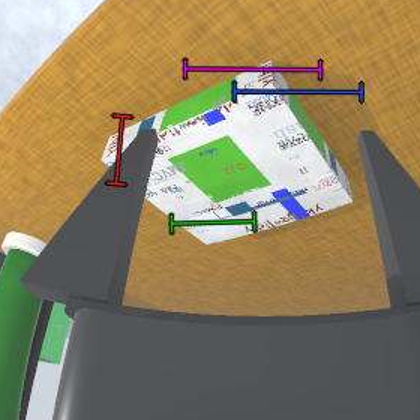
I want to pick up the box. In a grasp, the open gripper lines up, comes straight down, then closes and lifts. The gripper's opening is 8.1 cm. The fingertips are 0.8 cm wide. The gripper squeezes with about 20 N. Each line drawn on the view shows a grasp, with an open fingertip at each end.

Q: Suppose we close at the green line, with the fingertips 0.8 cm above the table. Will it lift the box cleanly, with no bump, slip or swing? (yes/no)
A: no
